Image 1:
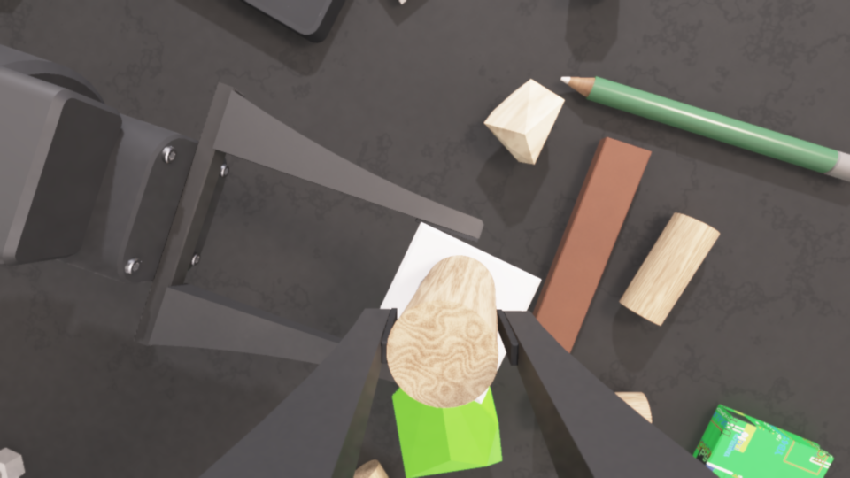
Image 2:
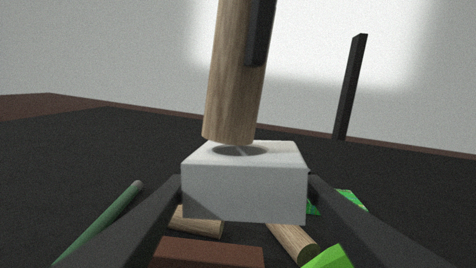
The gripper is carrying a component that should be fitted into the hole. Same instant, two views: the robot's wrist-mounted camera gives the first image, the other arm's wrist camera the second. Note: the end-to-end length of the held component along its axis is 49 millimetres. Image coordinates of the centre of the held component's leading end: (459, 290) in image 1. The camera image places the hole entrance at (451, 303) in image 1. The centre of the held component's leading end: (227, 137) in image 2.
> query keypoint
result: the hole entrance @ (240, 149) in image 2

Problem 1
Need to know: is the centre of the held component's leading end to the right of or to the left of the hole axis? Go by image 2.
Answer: left
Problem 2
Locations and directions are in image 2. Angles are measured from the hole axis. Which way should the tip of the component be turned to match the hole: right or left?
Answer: Right
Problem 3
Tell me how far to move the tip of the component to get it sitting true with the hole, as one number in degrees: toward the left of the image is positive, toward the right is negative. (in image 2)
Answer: -9°
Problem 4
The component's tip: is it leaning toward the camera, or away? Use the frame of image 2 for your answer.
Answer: away
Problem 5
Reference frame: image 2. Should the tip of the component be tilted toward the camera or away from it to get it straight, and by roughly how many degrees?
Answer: Toward the camera, 4°
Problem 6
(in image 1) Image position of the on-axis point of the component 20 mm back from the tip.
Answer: (454, 309)
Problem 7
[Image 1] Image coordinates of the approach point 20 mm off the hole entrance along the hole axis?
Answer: (454, 315)
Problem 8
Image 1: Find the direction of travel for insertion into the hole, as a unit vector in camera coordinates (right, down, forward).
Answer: [0.03, -0.01, 1.00]
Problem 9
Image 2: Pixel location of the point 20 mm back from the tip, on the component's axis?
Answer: (235, 86)
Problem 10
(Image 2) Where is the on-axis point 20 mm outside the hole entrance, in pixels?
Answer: (240, 98)
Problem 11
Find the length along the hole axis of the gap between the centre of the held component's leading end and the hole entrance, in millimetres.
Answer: 4.6
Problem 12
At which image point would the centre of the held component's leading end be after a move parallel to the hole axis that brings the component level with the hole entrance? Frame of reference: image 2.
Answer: (227, 148)
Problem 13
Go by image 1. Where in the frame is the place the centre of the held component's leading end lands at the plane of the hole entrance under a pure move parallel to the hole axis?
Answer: (458, 288)
